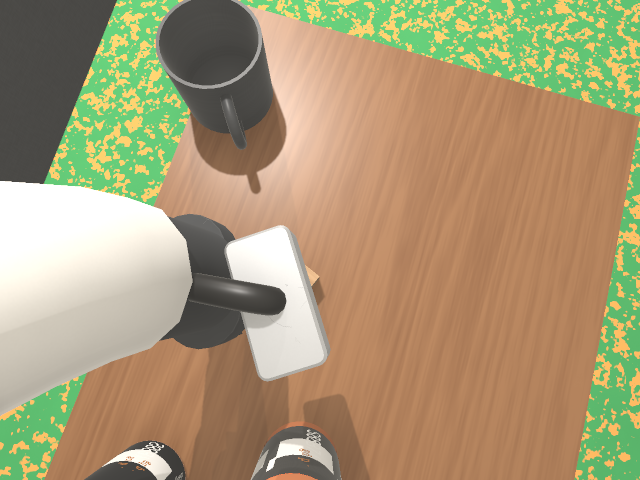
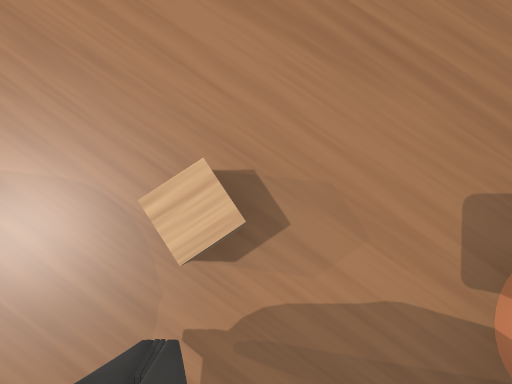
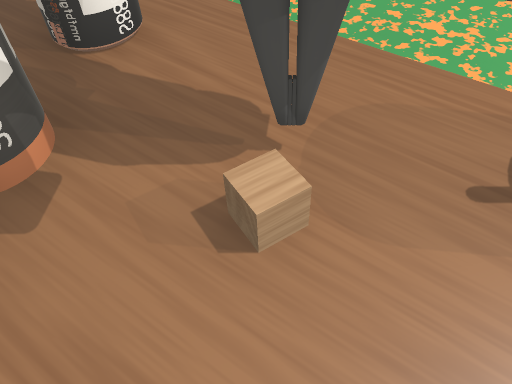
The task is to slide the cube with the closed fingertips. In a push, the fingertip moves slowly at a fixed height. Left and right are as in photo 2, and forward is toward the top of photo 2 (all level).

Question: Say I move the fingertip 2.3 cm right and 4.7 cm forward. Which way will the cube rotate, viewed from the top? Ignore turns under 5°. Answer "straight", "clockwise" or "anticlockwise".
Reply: anticlockwise
